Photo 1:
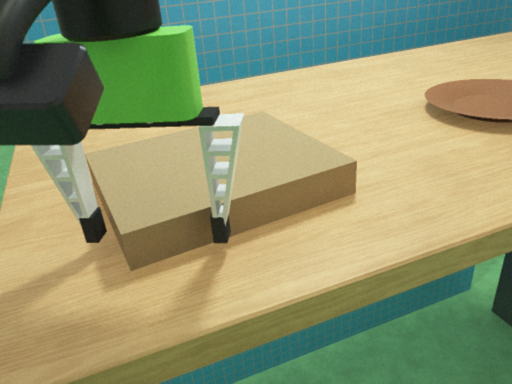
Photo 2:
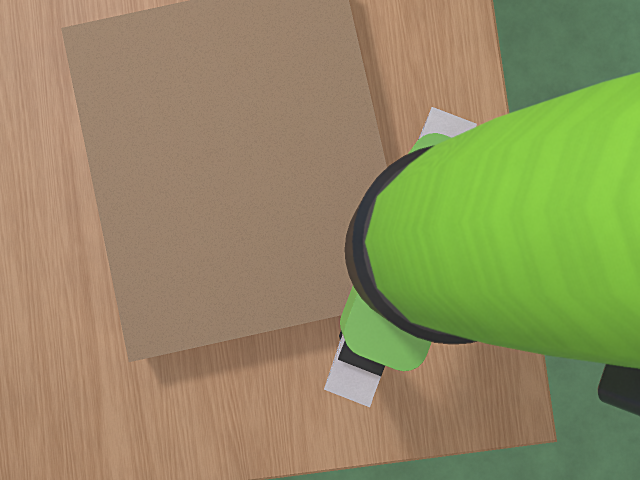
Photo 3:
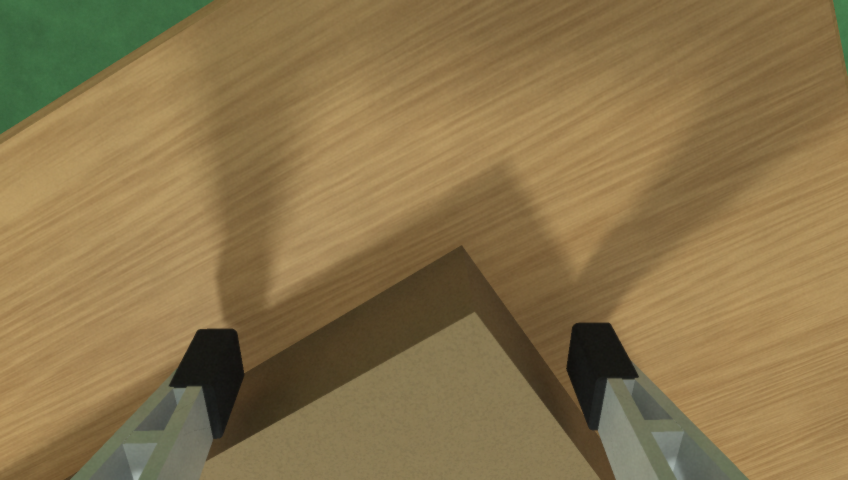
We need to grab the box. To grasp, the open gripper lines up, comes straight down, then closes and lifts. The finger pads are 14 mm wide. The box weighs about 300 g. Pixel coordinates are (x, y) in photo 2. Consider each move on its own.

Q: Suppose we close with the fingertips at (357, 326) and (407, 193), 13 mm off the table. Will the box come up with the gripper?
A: No.

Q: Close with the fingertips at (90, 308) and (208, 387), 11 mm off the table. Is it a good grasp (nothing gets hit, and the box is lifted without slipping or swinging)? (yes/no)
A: no

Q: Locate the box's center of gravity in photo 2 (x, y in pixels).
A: (240, 166)
